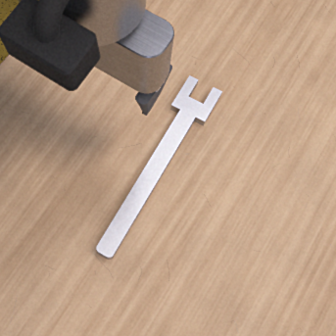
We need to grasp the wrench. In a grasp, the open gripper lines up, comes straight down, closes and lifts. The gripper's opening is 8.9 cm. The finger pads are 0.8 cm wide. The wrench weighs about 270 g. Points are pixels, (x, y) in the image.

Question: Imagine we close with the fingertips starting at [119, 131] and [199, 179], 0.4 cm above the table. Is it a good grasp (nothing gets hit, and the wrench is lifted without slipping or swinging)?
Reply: Yes.
